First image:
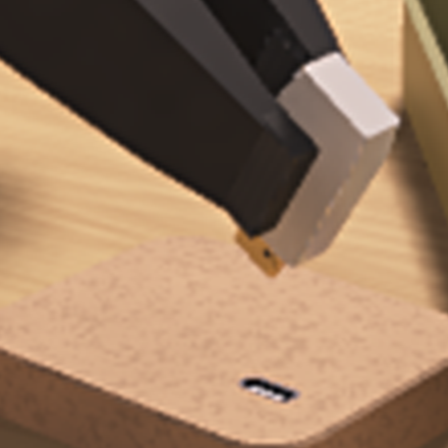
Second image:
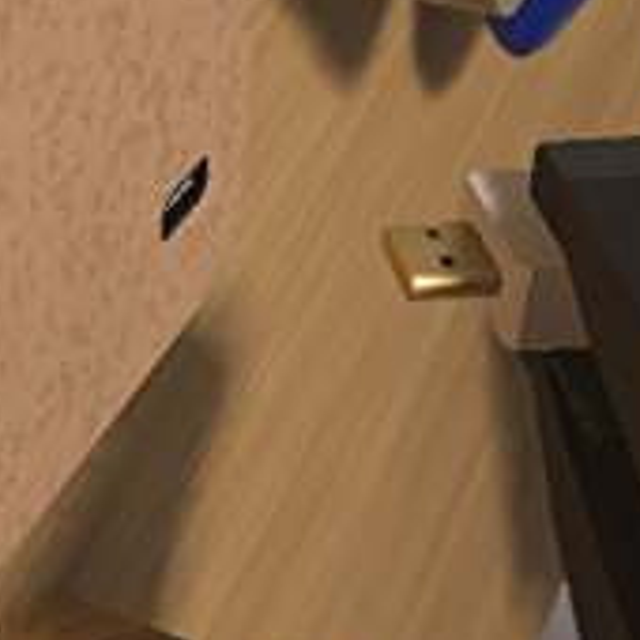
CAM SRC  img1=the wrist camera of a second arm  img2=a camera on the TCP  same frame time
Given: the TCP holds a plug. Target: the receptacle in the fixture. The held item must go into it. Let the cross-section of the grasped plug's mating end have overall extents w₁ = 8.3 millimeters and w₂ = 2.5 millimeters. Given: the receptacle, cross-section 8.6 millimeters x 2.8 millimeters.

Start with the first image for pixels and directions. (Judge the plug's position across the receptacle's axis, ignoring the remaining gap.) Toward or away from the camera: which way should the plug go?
Toward the camera

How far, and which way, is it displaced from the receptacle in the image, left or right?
1.2 mm left

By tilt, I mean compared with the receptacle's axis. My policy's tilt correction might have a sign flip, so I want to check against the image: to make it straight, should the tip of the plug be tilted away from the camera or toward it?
The tip should be tilted toward the camera.

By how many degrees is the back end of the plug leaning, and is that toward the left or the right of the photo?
24°, toward the right.
